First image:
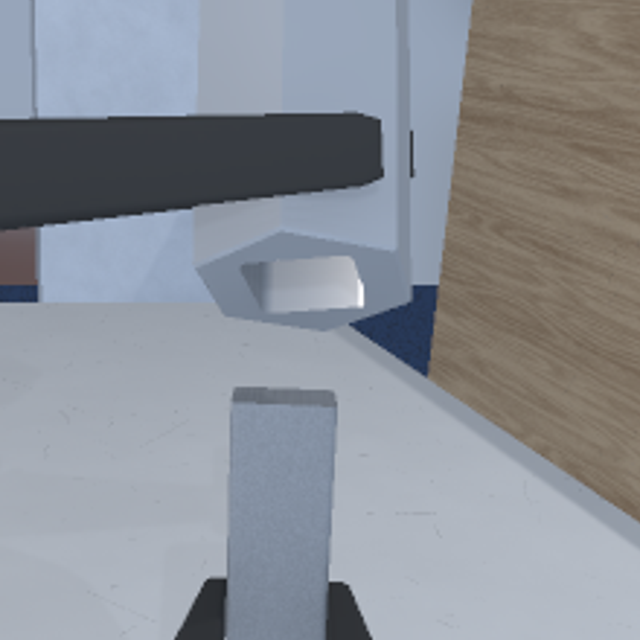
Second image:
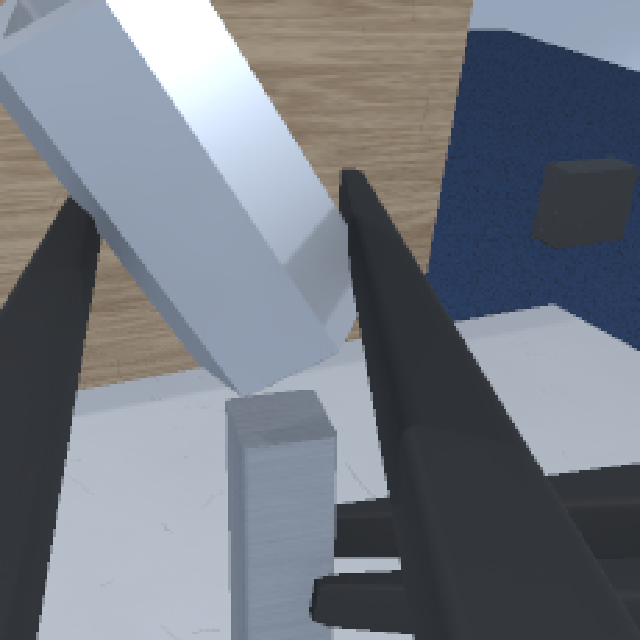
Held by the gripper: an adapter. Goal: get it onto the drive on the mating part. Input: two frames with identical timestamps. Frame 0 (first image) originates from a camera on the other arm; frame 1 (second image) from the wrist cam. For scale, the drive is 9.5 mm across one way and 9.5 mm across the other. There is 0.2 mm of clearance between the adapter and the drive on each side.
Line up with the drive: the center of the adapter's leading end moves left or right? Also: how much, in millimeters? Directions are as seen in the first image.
Left, 1.5 mm

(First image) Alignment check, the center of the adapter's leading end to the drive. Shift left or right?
Left

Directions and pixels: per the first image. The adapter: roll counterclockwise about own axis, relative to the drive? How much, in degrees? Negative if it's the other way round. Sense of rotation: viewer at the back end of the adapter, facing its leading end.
-13

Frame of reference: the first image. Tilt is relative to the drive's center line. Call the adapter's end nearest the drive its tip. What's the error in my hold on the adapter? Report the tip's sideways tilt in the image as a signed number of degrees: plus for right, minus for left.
2°

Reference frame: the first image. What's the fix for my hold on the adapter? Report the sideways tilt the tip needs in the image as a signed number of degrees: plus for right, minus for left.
-2°

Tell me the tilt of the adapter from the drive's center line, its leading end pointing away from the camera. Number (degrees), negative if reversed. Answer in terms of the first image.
-30

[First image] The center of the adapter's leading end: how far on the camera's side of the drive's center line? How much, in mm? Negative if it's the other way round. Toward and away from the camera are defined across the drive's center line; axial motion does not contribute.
1.1
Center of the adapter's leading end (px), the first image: (305, 285)
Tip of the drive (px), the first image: (284, 396)
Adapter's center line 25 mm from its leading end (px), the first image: (307, 31)
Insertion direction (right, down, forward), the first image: [-0.05, 0.94, 0.34]
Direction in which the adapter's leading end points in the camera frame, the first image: [-0.01, 0.98, -0.18]
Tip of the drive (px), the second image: (280, 417)
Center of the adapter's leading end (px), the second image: (287, 322)
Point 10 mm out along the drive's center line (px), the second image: (279, 329)
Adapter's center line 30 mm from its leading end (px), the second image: (120, 78)
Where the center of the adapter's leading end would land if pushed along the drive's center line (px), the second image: (287, 408)
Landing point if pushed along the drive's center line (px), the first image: (300, 398)
